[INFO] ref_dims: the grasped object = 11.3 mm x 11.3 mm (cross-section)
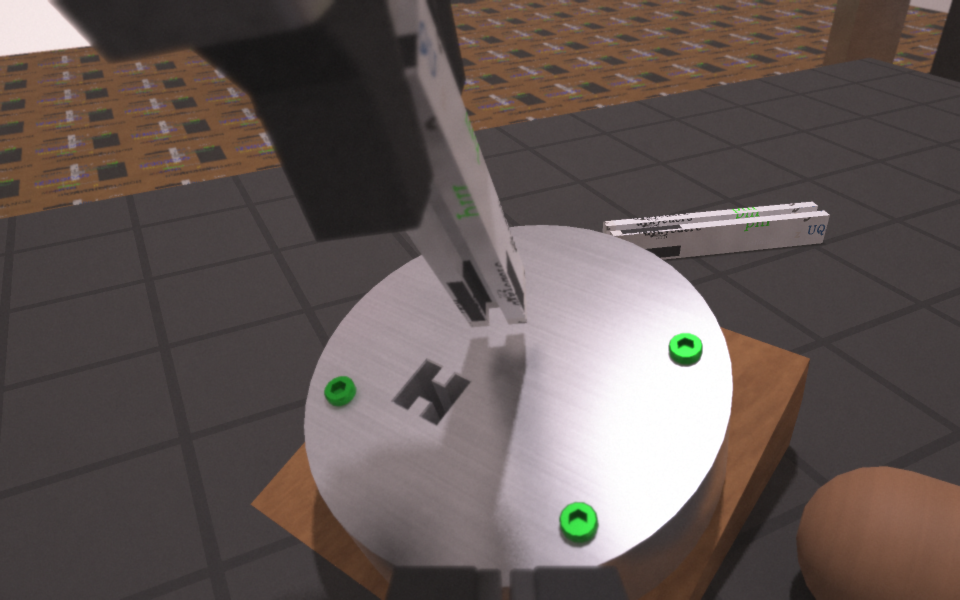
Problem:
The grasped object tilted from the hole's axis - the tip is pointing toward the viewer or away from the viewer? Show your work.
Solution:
If it were straight, the grasped object would be seen about 43° from end-on
It's seen about 22° from end-on
Its back end leans 43 - 22 = 21° toward the viewer, so its tip points away from the viewer
Final answer: Away
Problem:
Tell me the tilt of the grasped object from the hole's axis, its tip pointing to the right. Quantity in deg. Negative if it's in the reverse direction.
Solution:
6
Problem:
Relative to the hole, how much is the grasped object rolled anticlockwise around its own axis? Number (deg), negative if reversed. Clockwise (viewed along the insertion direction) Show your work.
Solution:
Across its tip, its midline runs from [470, 300] to [526, 296]
Matched to the hole, that would run from [474, 286] to [522, 310]
So it's rolled about 32° anticlockwise
Final answer: 32
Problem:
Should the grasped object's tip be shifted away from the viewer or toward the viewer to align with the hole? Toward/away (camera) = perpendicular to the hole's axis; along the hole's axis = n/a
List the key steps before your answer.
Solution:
Tip at [498, 298], hole at [431, 390]
Gap along the axis ≈ 10.5 mm
Pushed straight in, it lands at [507, 331]
Its miss has a component of 29.8 px away from the viewer
Scale that way ≈ 3.76 px/mm
Offset = 29.8 / 3.76 = 7.9 mm
Final answer: Toward
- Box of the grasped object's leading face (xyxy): [470, 270, 526, 327]
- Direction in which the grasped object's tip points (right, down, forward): [0.20, 0.34, 0.92]
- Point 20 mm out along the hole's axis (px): [403, 329]
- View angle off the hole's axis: 38 deg
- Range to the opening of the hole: 15.2 cm
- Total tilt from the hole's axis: 21 deg
